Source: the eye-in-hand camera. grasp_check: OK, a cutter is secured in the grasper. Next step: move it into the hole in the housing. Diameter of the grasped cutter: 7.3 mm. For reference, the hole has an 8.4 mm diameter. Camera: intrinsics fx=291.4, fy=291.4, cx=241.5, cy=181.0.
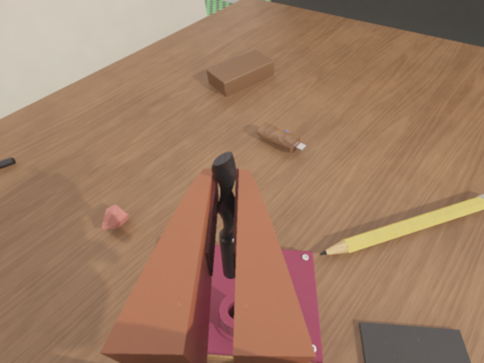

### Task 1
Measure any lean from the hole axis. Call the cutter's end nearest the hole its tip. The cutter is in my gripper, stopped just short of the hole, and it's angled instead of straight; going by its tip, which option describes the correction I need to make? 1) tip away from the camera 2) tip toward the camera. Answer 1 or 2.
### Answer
1

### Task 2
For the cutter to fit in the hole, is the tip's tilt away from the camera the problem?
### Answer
No

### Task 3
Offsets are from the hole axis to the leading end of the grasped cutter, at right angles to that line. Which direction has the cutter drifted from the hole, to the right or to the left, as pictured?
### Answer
It has drifted to the left.

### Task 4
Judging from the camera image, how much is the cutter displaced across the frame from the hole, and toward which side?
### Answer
1.5 mm toward the left

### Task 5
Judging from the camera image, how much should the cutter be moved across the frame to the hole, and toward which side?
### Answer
1.5 mm toward the right

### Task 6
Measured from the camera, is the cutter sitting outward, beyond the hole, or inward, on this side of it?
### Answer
Outward

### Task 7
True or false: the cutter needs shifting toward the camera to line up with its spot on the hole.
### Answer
True

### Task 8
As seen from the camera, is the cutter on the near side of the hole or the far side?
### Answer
far
